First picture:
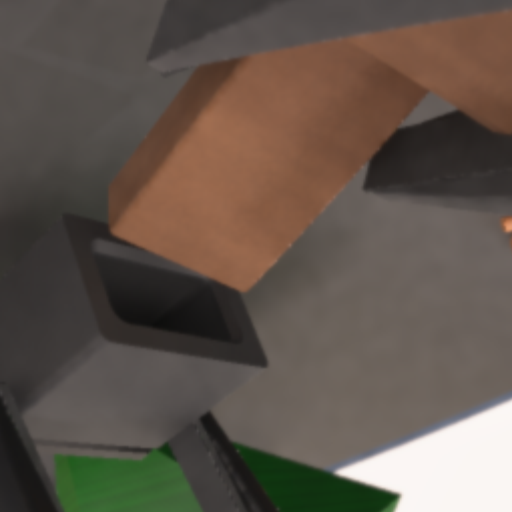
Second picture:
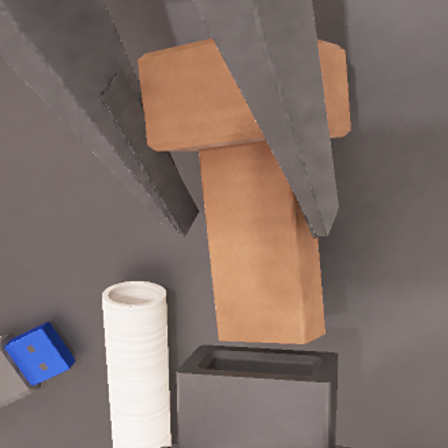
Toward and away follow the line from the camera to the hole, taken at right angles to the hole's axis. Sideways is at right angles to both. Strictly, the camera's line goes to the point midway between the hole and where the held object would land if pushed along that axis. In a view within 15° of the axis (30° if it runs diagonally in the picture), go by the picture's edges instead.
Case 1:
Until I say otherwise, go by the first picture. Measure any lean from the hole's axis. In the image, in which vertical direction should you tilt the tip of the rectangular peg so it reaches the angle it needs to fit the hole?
Up
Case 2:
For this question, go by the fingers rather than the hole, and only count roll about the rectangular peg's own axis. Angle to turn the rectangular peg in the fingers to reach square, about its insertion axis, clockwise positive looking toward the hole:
-2.0°
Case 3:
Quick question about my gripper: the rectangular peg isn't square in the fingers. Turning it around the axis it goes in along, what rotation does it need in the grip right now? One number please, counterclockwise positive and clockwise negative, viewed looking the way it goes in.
2.0°
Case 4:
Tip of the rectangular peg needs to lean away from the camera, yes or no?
No
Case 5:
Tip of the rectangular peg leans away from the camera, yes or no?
Yes
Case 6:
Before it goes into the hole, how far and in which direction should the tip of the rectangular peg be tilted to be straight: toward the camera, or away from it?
3.4° toward the camera
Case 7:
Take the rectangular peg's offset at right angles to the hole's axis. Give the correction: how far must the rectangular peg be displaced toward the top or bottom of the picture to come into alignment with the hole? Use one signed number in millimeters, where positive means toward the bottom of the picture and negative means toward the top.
+3.9 mm
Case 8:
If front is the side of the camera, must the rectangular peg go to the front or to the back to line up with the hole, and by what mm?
To the front, 4.1 mm.
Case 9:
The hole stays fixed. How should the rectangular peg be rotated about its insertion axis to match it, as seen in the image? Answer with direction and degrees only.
counterclockwise 20.5 degrees
